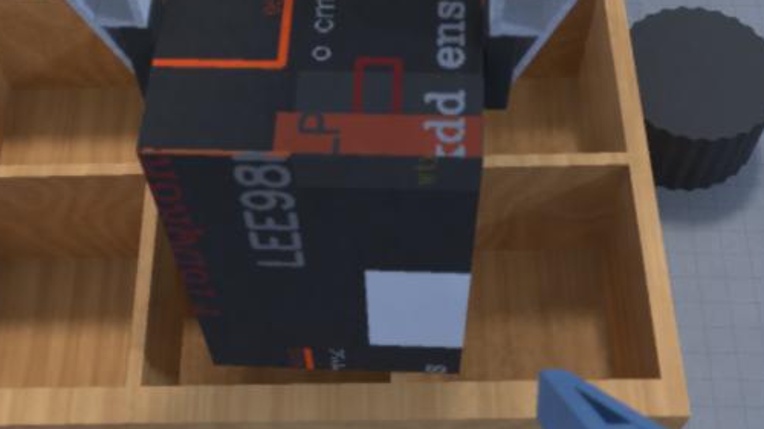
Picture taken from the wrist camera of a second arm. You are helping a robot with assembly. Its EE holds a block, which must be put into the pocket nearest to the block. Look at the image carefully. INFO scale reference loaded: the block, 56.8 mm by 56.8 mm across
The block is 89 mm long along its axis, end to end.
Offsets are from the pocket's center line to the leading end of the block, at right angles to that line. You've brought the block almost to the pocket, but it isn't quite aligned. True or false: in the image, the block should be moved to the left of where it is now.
True
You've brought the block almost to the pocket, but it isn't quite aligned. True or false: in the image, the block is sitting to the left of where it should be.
False
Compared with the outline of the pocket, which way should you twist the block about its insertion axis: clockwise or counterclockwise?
Twist it counterclockwise.
